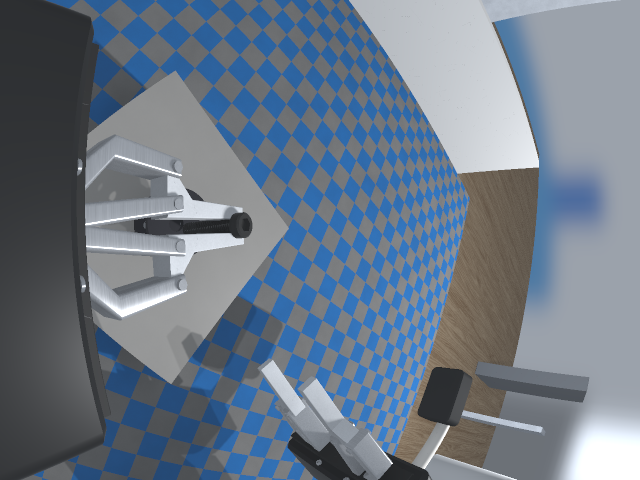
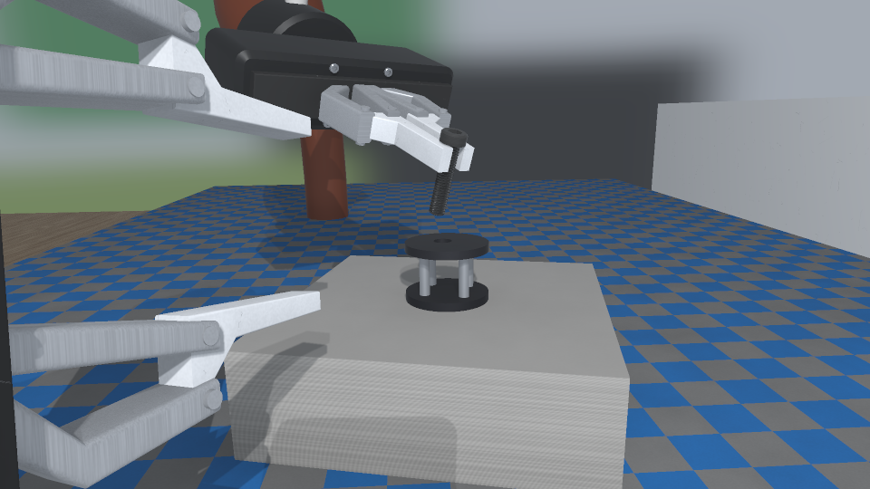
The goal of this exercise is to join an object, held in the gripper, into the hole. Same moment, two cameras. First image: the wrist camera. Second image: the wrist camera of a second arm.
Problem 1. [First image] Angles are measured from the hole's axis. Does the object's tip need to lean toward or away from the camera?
It needs to lean away from the camera.
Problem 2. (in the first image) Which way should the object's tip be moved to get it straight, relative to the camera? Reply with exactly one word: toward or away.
away
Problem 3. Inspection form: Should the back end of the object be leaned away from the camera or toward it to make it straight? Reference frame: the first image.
The back end should be leaned 19° toward the camera.
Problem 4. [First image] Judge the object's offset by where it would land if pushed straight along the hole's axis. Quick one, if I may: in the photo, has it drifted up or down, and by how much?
Down, 3.9 mm
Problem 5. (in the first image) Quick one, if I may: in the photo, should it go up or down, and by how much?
Up, 3.9 mm
